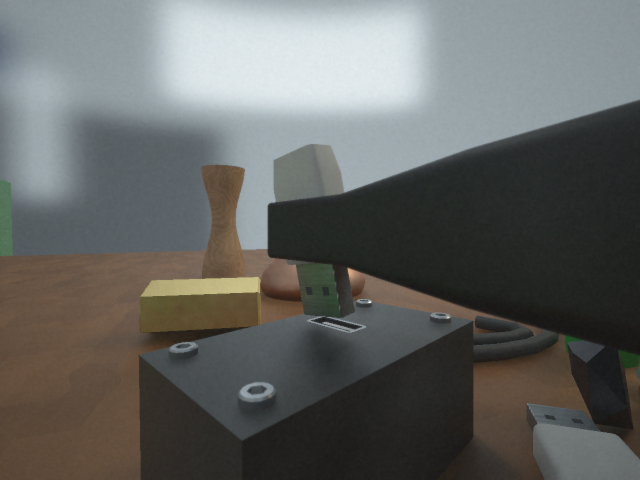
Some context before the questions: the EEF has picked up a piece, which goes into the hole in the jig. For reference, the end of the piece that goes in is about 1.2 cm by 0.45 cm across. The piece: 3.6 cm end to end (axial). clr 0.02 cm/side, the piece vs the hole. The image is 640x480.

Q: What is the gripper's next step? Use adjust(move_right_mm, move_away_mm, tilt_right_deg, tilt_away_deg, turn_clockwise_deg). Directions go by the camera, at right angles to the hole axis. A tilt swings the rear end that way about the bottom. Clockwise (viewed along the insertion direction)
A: adjust(1.5, 2.4, 9, 0, 0)
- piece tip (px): (328,313)
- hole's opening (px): (335,323)
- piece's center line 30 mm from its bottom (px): (306,180)
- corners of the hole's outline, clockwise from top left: (309,320), (324,316), (363,326), (349,331)
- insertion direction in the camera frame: [0.01, 1.00, 0.02]
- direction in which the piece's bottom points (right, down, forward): [0.17, 0.99, 0.02]
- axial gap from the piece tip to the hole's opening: 2.9 mm
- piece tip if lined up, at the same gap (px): (335,311)
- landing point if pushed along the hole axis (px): (328,326)
